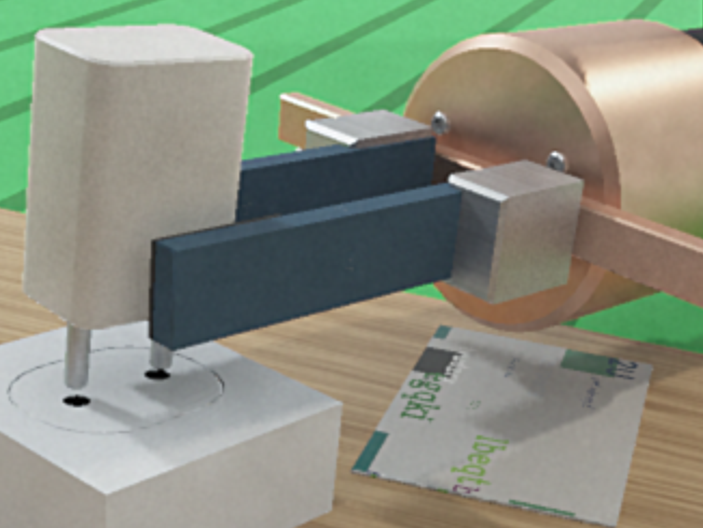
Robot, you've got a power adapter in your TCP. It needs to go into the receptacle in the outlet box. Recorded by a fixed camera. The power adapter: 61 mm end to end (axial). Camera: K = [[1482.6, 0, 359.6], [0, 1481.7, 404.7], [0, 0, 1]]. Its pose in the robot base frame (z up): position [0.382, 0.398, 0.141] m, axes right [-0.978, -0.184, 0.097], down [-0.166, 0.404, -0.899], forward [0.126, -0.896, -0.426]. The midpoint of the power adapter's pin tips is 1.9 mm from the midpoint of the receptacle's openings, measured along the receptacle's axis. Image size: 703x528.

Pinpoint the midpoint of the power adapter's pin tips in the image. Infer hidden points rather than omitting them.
(118, 375)
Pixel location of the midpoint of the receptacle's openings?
(117, 387)
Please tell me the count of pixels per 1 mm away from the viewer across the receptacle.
2.3
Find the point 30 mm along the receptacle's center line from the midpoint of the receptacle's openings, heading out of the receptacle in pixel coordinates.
(122, 232)
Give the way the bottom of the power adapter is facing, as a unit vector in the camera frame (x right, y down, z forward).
[-0.14, 0.90, 0.42]
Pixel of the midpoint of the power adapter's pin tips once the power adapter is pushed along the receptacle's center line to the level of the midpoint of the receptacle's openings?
(118, 384)
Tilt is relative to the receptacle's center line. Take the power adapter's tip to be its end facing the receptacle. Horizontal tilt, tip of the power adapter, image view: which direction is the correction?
Right
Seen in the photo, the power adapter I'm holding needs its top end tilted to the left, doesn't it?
Yes
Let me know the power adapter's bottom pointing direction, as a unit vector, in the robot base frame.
[0.04, 0.01, -1.00]
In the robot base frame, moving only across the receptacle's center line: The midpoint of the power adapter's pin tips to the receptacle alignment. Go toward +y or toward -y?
+y
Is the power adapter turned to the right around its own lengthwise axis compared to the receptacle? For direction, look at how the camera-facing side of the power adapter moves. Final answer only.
No
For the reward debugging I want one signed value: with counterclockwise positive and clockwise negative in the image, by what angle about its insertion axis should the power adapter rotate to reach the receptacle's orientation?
4.6°
